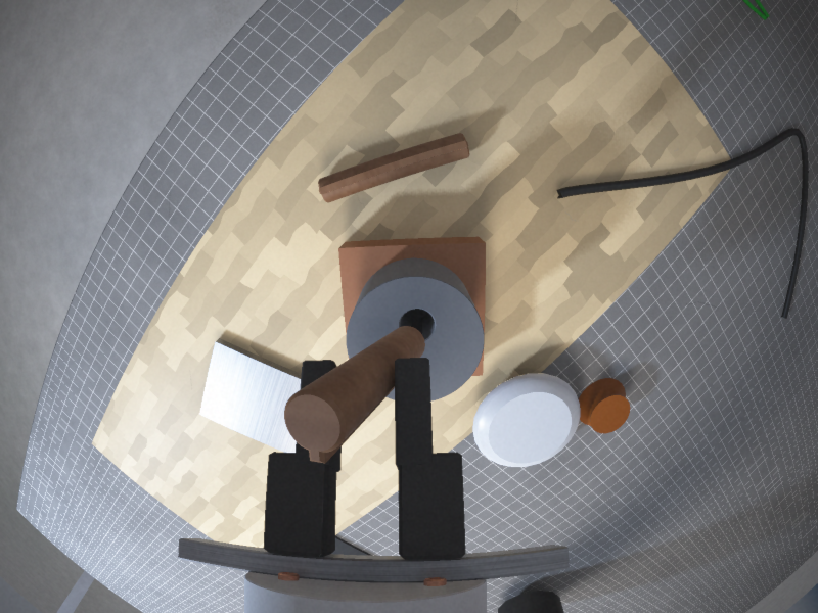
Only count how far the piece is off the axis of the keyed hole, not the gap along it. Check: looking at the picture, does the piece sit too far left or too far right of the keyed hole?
Too far left

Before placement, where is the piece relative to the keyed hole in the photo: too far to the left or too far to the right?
It's too far to the left.

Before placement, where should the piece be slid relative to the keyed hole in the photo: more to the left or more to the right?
It should be slid more to the right.

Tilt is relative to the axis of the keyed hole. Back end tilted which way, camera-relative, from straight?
Toward the camera.

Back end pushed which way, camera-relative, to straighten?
Away from the camera.

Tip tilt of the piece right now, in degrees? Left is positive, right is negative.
-13°

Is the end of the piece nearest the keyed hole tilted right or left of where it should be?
right

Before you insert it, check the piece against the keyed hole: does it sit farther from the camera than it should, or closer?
Closer

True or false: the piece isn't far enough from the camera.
True

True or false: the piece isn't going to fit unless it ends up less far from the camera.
False
